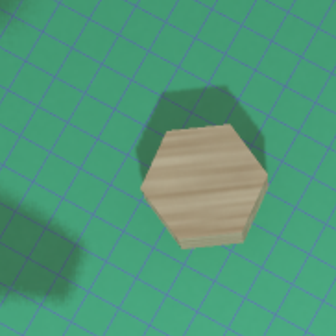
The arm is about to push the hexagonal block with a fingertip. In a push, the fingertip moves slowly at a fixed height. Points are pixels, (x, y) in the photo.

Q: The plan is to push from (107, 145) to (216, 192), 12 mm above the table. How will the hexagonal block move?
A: It slides along with almost no turn.
